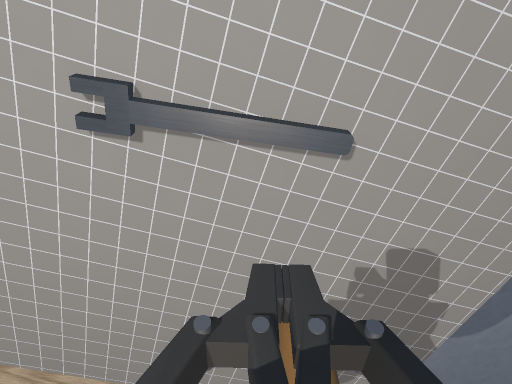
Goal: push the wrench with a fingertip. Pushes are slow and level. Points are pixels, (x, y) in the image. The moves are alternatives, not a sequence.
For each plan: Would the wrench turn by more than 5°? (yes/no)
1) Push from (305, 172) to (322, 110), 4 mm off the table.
yes
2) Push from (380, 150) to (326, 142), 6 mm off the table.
no
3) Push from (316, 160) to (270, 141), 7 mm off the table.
no
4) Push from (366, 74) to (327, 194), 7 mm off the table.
yes
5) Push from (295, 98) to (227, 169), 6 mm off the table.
yes
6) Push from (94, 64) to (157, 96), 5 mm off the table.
no
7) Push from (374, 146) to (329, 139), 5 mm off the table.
no
